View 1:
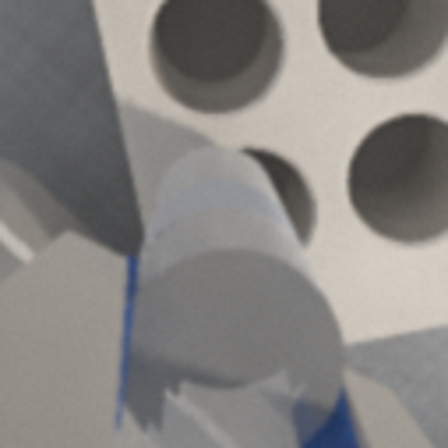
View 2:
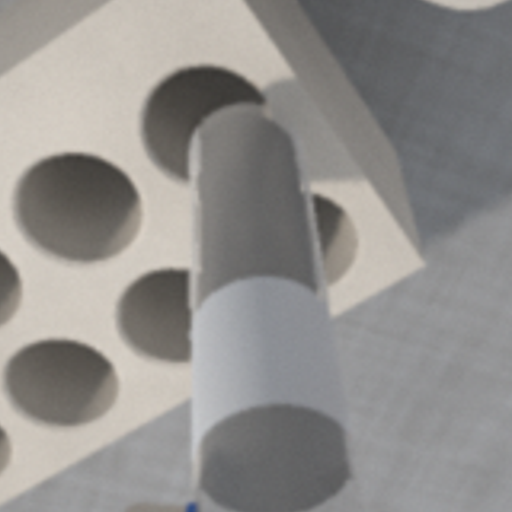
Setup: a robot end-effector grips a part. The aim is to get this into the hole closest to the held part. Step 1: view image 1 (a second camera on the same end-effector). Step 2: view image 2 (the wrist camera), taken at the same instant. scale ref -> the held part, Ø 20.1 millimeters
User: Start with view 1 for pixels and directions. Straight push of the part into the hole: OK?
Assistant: No. Swing the part's back end 5° toward the bottom of the picture, pivoting on its tip. Move the part 5.9 mm to the right and 3.4 mm toward the bottom of the picture. Then push it straight in.
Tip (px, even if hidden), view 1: [215, 204]
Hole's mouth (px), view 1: [247, 213]
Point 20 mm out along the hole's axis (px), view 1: [252, 241]
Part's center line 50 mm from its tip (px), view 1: [220, 255]
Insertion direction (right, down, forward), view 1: [0.00, -0.28, 0.96]
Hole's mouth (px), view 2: [209, 129]
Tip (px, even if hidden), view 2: [246, 152]
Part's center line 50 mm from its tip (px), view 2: [262, 328]
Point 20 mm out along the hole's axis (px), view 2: [206, 179]
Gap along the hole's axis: 7.6 mm
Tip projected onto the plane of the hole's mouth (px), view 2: [246, 134]
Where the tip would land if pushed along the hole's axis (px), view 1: [214, 194]

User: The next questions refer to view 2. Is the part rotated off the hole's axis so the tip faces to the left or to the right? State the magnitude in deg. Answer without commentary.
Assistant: Left, 2°

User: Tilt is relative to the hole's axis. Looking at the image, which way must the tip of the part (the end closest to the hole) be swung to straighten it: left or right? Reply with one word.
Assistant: right
